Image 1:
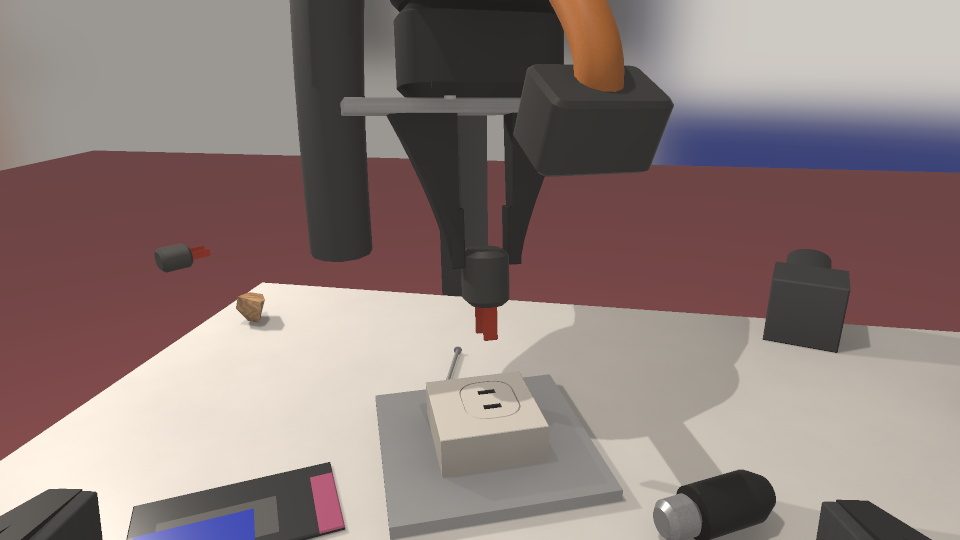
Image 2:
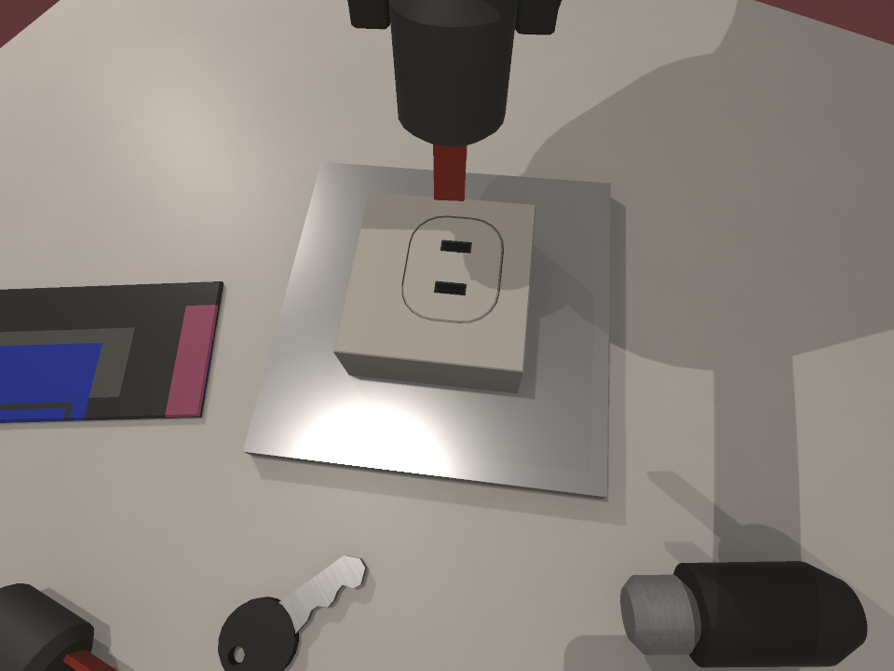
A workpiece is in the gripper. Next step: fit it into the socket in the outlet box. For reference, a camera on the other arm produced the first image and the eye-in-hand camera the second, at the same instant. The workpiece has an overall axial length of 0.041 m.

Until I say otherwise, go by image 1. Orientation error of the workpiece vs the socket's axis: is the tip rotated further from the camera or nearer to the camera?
nearer
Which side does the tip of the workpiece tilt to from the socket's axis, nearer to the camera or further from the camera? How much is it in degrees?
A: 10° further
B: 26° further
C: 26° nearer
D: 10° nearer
D
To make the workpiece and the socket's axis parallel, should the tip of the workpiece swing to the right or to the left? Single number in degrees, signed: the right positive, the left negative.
-1
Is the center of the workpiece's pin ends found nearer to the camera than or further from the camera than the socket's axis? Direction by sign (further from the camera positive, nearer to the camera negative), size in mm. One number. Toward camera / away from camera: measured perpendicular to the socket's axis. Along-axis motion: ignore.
4.3
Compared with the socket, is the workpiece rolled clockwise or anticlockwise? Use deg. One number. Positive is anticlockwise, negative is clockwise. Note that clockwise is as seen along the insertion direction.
4
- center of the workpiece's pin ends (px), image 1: (486, 336)
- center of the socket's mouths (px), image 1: (489, 398)
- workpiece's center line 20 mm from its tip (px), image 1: (485, 293)
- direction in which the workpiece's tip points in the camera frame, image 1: [0.02, 0.98, 0.17]
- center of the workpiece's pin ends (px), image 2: (450, 178)
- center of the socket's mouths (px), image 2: (453, 267)
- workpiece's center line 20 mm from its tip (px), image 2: (452, 92)
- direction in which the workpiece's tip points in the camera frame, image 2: [-0.01, 0.54, 0.84]
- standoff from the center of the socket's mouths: 30.2 mm
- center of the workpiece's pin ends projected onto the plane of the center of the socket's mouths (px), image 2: (455, 252)
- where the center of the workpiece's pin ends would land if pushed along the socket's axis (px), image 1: (487, 394)
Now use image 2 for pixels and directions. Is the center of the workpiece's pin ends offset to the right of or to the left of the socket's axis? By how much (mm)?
0.7 mm right
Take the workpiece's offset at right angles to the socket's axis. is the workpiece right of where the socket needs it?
yes
